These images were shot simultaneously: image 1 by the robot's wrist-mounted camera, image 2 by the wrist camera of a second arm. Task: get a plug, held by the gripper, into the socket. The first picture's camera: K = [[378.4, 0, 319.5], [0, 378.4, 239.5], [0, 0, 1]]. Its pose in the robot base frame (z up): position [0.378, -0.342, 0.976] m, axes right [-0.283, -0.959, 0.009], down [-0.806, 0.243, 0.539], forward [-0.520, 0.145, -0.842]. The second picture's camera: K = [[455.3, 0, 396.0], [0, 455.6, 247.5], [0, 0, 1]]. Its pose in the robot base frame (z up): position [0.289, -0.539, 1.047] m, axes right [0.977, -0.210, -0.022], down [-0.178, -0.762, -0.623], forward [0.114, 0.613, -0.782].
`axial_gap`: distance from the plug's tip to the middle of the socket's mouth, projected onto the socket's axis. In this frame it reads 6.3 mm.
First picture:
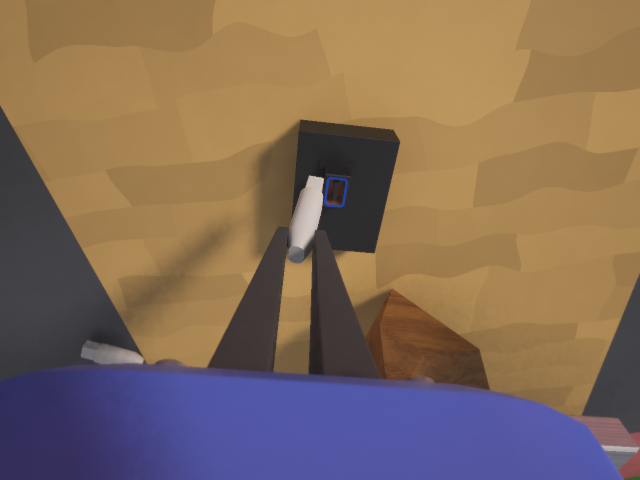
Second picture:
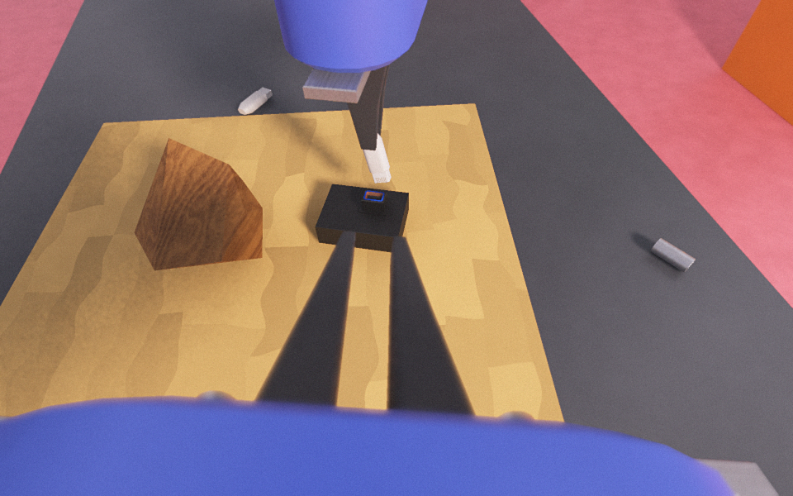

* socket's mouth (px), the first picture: [335, 192]
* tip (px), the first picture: [315, 187]
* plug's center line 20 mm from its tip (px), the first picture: [305, 223]
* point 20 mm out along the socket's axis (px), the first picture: [338, 217]
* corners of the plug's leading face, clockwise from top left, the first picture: [308, 175], [324, 177], [321, 198], [306, 196]
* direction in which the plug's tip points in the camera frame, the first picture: [0.16, -0.71, 0.69]
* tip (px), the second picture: [382, 180]
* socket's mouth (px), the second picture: [374, 195]
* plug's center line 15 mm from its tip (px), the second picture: [376, 160]
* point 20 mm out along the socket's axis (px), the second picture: [372, 172]
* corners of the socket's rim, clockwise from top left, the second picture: [367, 191], [383, 193], [381, 200], [364, 198]
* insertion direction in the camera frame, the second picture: [0.02, 0.62, 0.78]
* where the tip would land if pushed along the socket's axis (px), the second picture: [383, 187]
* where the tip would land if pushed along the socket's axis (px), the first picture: [315, 180]

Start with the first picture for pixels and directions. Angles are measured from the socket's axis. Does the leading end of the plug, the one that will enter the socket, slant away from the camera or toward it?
toward

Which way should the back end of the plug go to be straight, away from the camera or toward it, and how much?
Toward the camera, 12.6 degrees.

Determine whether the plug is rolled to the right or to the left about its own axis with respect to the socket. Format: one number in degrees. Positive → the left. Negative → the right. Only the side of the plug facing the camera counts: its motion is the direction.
-0.1

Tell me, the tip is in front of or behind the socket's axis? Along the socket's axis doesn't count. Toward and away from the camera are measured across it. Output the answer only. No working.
in front

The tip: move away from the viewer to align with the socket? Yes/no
yes

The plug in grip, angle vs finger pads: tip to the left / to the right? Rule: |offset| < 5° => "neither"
right

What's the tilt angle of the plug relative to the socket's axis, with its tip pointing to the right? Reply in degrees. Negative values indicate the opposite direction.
10.7

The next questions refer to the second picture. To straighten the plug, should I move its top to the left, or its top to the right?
Top to the right

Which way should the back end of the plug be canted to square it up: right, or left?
It should be canted right.
